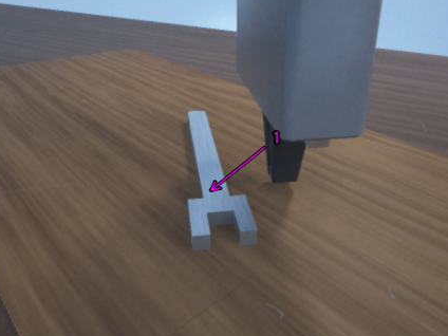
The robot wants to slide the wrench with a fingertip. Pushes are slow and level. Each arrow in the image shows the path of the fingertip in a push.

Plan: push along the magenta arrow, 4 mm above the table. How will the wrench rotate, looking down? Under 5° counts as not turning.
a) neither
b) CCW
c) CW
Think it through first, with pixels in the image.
The push goes from (264, 147) to (211, 190).
In the image, it goes mostly left.
The center of mass is at (208, 166).
The push's line passes below the center of mass.
Pushing left, below the center of mass, turns it clockwise.
Answer: c
